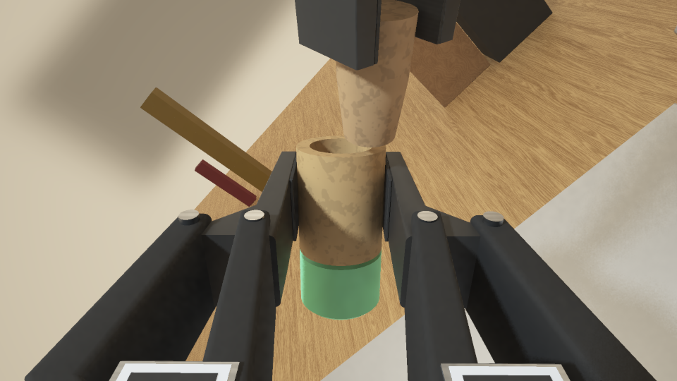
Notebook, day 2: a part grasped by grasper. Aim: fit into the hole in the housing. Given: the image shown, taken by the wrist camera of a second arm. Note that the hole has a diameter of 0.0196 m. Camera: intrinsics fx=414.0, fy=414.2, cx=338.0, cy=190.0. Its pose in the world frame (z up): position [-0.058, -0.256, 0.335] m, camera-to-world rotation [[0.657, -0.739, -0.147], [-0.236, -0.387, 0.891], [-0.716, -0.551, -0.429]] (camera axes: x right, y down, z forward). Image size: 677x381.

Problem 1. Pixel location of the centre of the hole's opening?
(341, 145)
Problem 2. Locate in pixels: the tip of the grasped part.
(369, 133)
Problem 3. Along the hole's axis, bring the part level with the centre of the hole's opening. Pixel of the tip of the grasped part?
(368, 153)
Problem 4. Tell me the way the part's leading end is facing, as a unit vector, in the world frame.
[-0.67, 0.25, -0.70]
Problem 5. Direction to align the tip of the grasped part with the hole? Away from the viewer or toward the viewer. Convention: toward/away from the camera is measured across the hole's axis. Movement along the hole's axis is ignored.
away
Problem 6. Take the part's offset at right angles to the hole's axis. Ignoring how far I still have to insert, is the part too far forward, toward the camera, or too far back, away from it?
It's too far forward.
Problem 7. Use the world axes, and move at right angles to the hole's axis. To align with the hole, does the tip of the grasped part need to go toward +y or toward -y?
+y
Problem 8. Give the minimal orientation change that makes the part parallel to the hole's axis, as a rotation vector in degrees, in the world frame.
[-12, 4, 13]
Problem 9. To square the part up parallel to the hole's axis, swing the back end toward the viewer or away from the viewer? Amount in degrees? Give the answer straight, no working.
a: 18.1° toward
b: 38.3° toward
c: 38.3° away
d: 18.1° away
d
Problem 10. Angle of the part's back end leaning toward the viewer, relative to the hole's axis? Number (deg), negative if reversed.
+18.1
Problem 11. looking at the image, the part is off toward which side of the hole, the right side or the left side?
the right side
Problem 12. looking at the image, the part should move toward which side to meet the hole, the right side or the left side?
the left side
